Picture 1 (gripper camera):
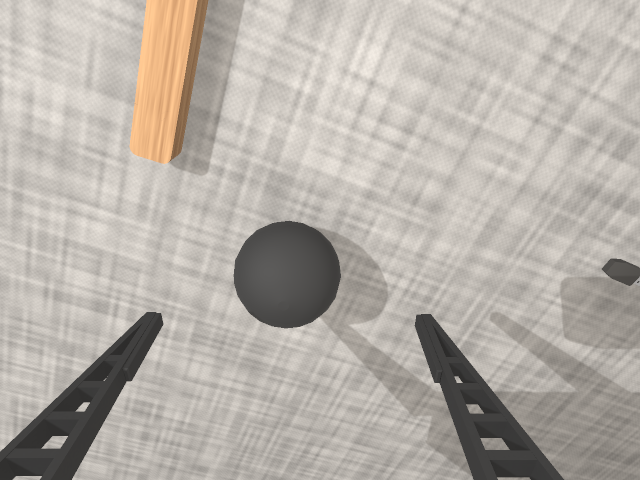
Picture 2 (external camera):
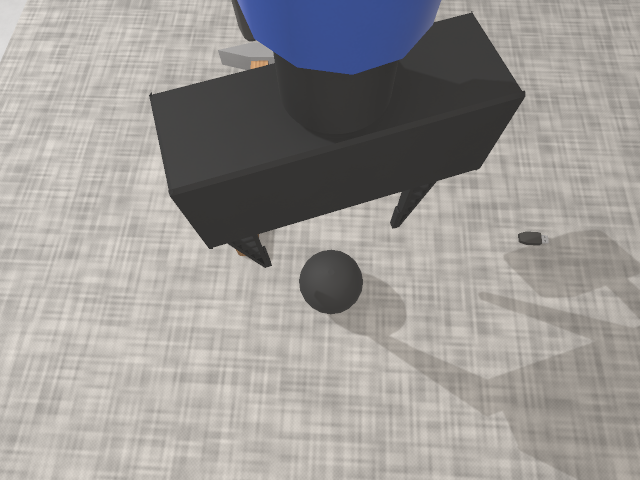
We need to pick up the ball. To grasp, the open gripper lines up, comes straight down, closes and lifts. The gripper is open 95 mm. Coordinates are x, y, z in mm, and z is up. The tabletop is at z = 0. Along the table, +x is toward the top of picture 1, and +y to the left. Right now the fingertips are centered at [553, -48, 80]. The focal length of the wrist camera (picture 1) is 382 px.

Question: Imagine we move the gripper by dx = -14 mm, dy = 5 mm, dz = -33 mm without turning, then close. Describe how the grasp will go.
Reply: It slips out of the fingers as they lift.

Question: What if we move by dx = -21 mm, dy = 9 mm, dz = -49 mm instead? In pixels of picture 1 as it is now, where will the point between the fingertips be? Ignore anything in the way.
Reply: [279, 290]

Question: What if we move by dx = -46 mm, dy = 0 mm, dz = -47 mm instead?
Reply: [298, 332]

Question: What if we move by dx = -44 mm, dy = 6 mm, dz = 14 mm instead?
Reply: [275, 430]

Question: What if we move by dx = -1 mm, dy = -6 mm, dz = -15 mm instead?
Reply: [306, 297]

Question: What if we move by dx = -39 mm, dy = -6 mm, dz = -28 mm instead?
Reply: [308, 346]

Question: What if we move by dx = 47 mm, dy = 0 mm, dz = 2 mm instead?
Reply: [283, 204]

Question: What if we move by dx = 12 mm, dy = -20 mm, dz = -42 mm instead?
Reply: [337, 240]

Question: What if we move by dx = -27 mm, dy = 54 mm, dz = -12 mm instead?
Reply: [170, 351]
